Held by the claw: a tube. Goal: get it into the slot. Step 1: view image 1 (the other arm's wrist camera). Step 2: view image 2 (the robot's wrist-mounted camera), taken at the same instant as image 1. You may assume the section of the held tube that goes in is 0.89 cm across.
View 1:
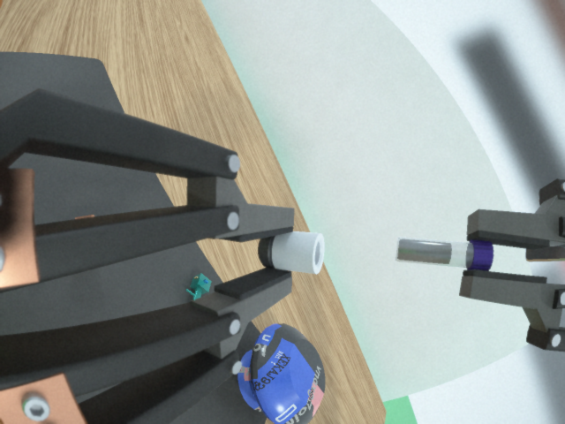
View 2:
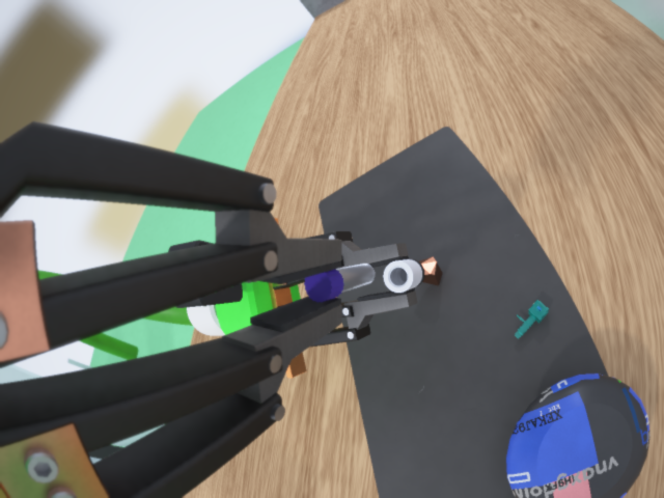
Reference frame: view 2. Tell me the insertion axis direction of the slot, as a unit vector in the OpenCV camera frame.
[0.54, -0.01, 0.84]
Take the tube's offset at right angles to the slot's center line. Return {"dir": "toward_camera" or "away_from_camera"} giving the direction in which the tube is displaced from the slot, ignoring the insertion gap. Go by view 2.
{"dir": "away_from_camera"}
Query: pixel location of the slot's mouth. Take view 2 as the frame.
(398, 276)
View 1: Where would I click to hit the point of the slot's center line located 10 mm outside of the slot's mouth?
(343, 255)
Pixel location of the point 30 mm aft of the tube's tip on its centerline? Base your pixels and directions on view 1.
(473, 255)
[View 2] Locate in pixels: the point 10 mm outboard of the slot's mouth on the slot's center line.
(390, 278)
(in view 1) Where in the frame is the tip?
(396, 248)
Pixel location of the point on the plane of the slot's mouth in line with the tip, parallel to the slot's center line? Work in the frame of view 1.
(317, 243)
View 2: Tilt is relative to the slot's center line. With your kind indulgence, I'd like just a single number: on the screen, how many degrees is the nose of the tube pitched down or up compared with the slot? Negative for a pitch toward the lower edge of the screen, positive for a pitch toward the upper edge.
+2°
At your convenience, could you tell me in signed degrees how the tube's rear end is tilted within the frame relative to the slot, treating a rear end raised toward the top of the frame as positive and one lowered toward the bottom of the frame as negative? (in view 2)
-2°
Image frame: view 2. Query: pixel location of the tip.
(366, 273)
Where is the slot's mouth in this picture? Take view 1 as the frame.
(319, 253)
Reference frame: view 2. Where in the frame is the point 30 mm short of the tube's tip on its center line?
(327, 283)
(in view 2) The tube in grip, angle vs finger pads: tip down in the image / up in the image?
down
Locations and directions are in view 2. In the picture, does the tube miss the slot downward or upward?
It misses upward in the picture.
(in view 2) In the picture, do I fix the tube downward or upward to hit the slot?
Fix it downward in the picture.
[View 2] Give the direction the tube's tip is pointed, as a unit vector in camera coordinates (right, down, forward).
[0.54, -0.04, 0.84]
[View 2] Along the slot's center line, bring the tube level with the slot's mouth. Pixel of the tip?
(392, 268)
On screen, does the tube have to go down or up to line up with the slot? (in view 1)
Down
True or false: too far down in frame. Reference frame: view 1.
False
